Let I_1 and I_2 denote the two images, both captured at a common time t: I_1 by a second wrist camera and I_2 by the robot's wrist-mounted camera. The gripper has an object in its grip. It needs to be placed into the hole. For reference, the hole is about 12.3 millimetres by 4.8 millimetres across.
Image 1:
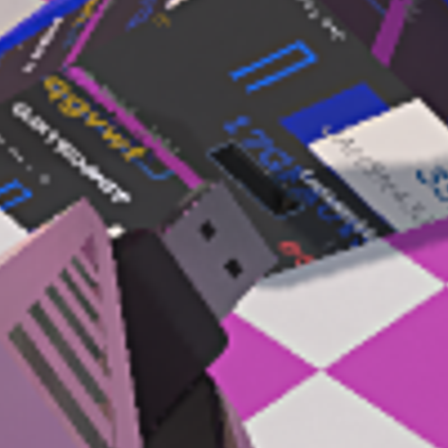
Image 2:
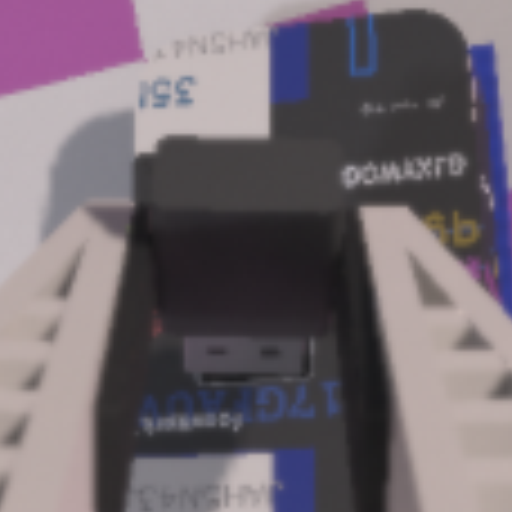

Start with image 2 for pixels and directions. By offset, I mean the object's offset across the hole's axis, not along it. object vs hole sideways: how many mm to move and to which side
1 mm, left
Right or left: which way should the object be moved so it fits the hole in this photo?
left
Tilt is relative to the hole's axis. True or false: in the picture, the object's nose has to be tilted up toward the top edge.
True
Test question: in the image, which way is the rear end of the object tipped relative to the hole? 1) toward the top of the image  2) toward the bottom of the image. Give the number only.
1
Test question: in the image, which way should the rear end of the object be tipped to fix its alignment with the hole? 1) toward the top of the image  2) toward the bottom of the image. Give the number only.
2
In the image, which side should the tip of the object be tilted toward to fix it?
Right
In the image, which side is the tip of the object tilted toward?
Left
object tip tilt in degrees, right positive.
-15
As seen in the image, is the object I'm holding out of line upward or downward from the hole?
downward
